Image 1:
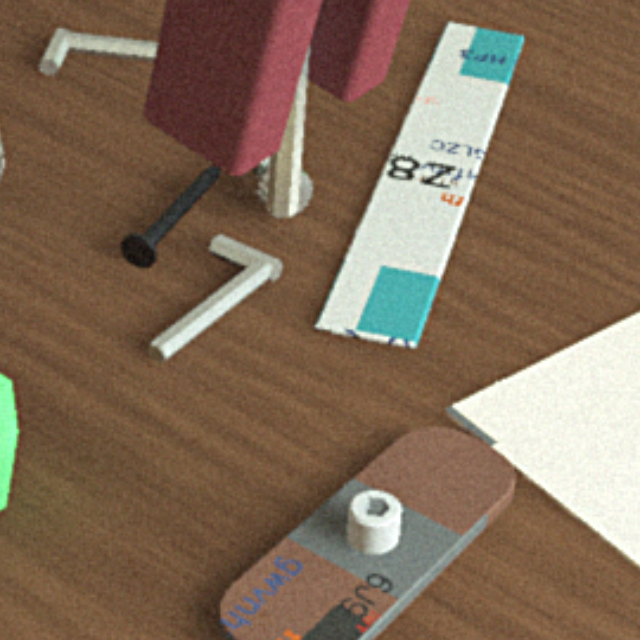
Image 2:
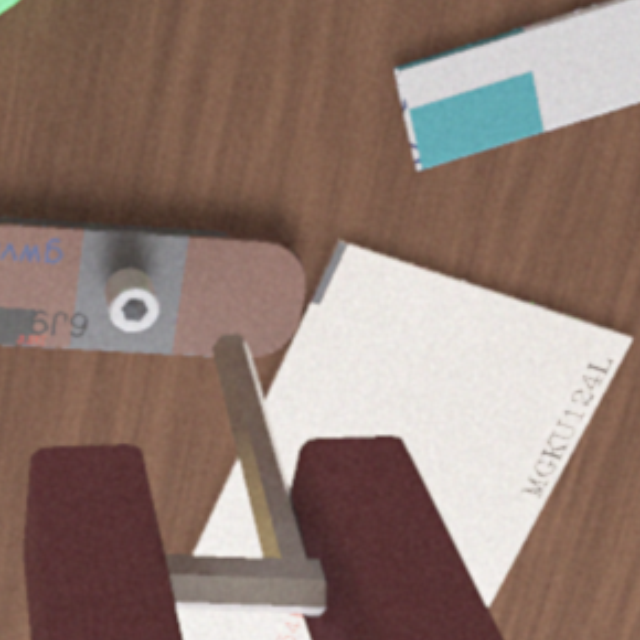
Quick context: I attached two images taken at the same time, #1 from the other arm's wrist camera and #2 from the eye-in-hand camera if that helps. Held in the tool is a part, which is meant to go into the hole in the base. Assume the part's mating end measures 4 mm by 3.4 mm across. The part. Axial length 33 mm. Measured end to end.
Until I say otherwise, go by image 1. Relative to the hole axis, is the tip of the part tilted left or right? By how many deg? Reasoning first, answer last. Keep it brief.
Tip at (282, 209)
10 mm back along its center line: (286, 148)
If it were straight, that would be at (284, 144)
The difference has a component of 2.3 px right
At about 7.95 px/mm, that's 2.3 / 7.95 = 0.3 mm
Its rear end leans asin(0.3 / 10) = 2° that way, so its tip points left
Final answer: 2° left
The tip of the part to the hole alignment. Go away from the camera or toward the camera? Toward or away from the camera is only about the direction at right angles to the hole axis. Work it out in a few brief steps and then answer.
Image 1: tip at (282, 209), hole at (375, 506)
Image 2: tip at (230, 347), hole at (134, 309)
Let g be the gap along the axis, d the offset away from image 1's camera, and s the offset to the right in image 1
s ≈ -15.0 mm
In image 1 it looks 37.8 mm out along the axis: 0.73 g + 0.68 d + 0.03 s = 37.8
In image 2 it looks 8.6 mm across the axis (right is positive): 0.98 d + 0.21 s = 8.6
Solving: g = 41.2 mm, d = 12.0 mm
Final answer: toward
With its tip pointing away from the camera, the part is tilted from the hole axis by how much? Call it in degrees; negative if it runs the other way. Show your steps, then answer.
If it were straight, the part would be seen about 56° from end-on
It's seen about 50° from end-on
Its rear end leans 56 - 50 = 6° toward the camera, so its tip points away from the camera
Final answer: 6
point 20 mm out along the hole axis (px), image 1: (384, 399)
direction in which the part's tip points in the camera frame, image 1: [-0.16, 0.68, 0.71]
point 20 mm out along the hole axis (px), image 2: (158, 389)
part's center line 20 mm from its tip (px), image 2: (267, 486)
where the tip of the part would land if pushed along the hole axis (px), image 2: (160, 190)
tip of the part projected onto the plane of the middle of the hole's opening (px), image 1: (274, 445)
